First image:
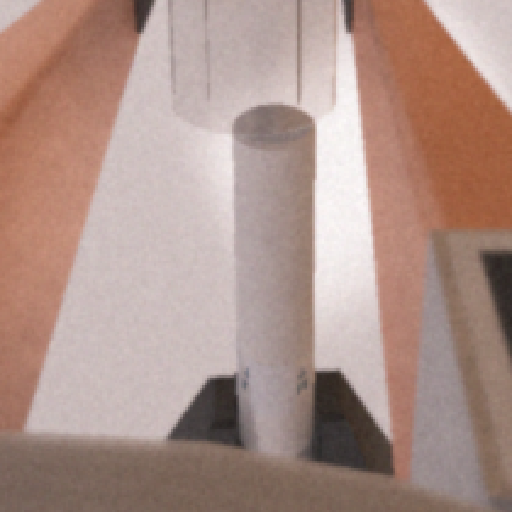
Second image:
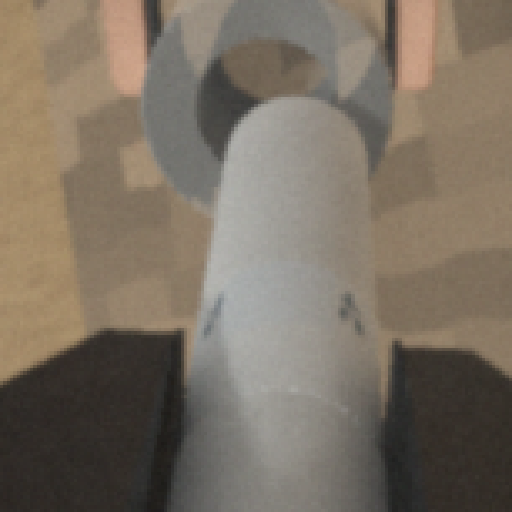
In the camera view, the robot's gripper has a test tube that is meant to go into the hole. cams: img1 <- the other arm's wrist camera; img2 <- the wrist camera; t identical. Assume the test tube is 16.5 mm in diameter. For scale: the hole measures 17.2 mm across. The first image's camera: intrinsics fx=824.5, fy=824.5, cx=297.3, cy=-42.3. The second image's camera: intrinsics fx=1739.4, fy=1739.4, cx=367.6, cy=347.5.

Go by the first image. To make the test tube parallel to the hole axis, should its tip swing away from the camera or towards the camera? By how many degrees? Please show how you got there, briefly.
Tip at [274, 122]
50 mm back along its center line: [275, 329]
If it were straight, that would be at [275, 345]
The difference has a component of 14.9 px away from the camera
At about 3.27 px/mm, that's 14.9 / 3.27 = 4.6 mm
Its rear end leans asin(4.6 / 50) = 5° that way, so its tip points towards the camera
Answer: 5° away
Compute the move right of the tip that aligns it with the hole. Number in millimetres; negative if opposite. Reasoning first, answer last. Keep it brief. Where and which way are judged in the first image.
Tip at [274, 122], hole at [254, 100]
Gap along the axis ≈ 6.9 mm
Pushed straight in, it lands at [273, 89]
Its miss has a component of 19.7 px right
Scale that way ≈ 5.33 px/mm
Offset = 19.7 / 5.33 = 3.7 mm
Answer: -3.7
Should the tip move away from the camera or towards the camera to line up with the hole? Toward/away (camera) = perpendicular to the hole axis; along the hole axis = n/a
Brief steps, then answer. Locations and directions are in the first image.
Tip at [274, 122], hole at [254, 100]
Gap along the axis ≈ 6.9 mm
Pushed straight in, it lands at [273, 89]
Its miss has a component of 10.1 px away from the camera
Scale that way ≈ 2.14 px/mm
Offset = 10.1 / 2.14 = 4.7 mm
Answer: Towards
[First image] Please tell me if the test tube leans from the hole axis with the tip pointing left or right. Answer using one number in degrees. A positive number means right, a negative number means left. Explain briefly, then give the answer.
Tip at [274, 122]
50 mm back along its center line: [275, 329]
If it were straight, that would be at [275, 345]
The difference has a component of 0.0 px right
At about 4.76 px/mm, that's 0.0 / 4.76 = 0.0 mm
Its rear end leans asin(0.0 / 50) = 0° that way
Answer: 0
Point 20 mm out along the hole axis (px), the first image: [255, 197]
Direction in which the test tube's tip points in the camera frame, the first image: [0.00, -0.94, -0.33]
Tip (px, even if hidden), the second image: [296, 161]
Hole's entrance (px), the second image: [267, 109]
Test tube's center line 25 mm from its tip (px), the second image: [292, 239]
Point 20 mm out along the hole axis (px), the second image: [261, 146]
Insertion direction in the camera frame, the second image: [-0.02, -0.33, 0.94]
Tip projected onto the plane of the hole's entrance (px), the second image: [297, 148]
